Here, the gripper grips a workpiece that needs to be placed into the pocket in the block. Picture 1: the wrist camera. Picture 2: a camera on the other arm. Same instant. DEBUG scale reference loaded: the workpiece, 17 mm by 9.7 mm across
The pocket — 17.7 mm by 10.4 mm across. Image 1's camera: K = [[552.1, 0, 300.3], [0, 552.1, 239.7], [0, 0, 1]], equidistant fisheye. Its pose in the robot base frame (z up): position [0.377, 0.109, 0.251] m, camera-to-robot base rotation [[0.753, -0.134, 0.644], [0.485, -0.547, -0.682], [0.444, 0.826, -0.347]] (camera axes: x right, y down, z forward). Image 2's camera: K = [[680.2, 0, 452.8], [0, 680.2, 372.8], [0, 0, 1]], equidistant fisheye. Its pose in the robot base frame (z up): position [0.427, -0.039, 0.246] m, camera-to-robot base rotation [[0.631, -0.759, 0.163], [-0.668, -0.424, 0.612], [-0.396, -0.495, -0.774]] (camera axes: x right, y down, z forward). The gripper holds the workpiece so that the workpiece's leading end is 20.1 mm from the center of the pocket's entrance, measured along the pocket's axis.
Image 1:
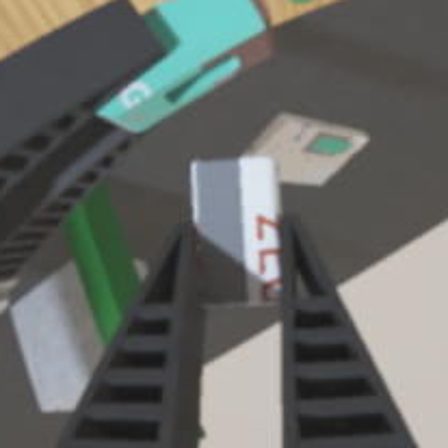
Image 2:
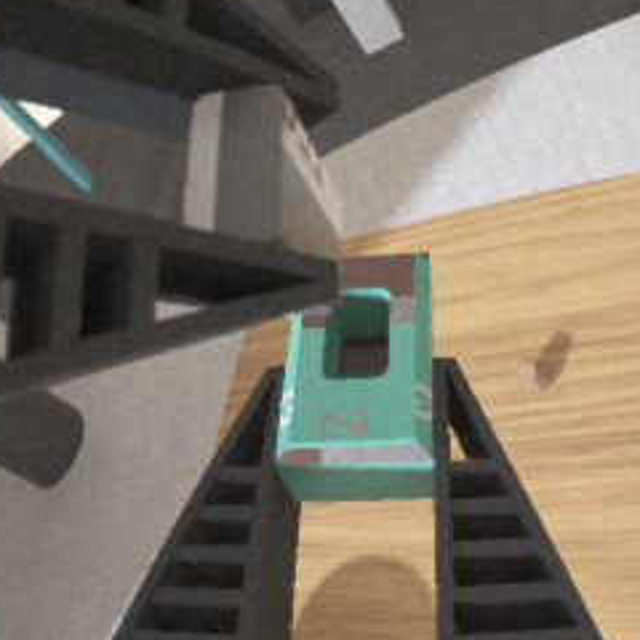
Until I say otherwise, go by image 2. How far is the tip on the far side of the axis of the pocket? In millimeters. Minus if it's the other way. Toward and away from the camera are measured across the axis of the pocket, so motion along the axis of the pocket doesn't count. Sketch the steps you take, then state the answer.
Image 2: tip at [306, 254], pocket at [356, 331]
Image 1: tip at [235, 161], pocket at [202, 80]
Let g be the gap along the axis, d the offset away from image 2's camera, and s the offset to the right in image 2
s ≈ -4.2 mm
In image 2 it looks 11.7 mm out along the axis: 0.62 g + 0.78 d + 0.02 s = 11.7
In image 1 it looks 17.9 mm out along the axis: 0.95 g - 0.1 d + 0.3 s = 17.9
Solving: g = 20.1 mm, d = -0.9 mm
So: -0.9

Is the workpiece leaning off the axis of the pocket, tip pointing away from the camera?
yes

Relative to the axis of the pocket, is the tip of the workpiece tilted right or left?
right
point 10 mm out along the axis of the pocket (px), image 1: [223, 118]
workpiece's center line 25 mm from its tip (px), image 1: [243, 283]
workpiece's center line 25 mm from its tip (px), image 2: [245, 178]
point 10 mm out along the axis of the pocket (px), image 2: [346, 290]
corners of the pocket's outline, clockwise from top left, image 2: [328, 291], [390, 287], [388, 377], [320, 380]
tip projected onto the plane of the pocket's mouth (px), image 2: [332, 343]
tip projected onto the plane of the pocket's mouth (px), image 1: [190, 80]

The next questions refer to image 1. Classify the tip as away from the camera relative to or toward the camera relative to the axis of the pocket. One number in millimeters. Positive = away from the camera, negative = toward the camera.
-3.7
